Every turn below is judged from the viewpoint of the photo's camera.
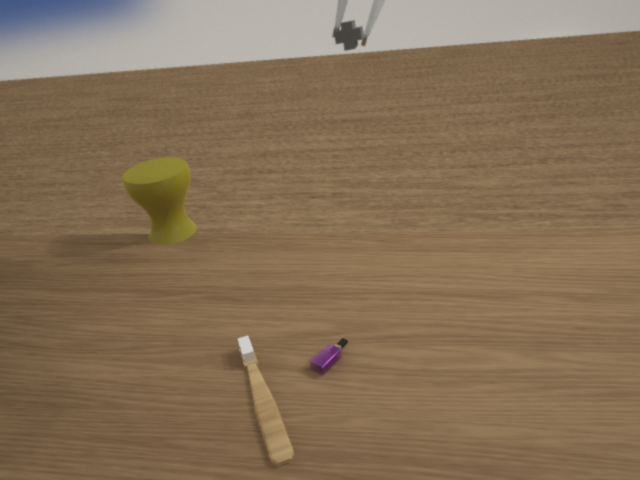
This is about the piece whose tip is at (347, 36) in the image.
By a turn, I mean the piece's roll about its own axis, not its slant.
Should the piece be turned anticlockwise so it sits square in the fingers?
no
